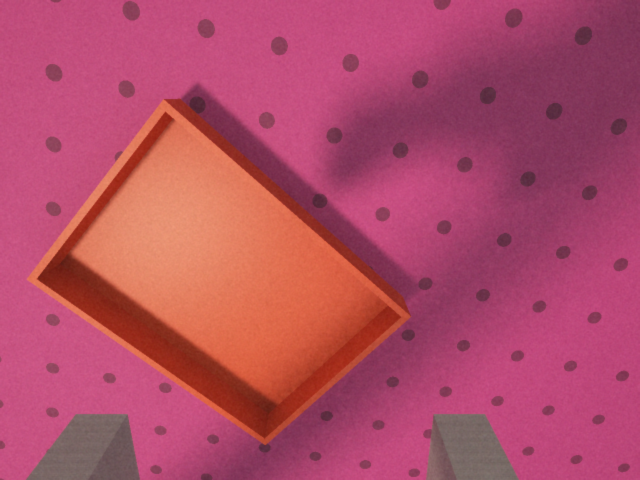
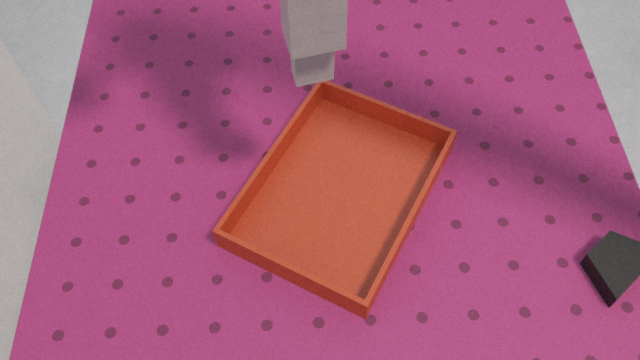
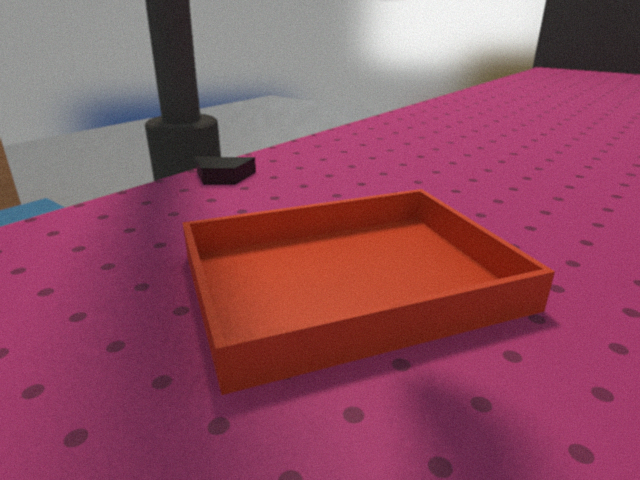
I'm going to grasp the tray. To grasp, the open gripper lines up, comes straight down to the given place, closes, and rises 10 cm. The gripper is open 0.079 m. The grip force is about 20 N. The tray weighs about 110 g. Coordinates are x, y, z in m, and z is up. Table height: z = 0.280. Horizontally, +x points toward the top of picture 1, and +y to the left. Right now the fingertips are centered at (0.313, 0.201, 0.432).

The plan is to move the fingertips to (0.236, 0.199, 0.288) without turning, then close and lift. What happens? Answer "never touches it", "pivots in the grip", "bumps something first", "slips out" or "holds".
holds

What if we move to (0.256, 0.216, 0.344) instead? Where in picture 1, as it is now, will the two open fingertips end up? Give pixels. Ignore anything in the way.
(195, 396) and (348, 396)

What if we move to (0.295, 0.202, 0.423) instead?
(153, 472) and (413, 472)

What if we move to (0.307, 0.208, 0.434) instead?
(109, 473) and (403, 473)

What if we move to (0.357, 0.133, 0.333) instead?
(360, 201) and (532, 201)
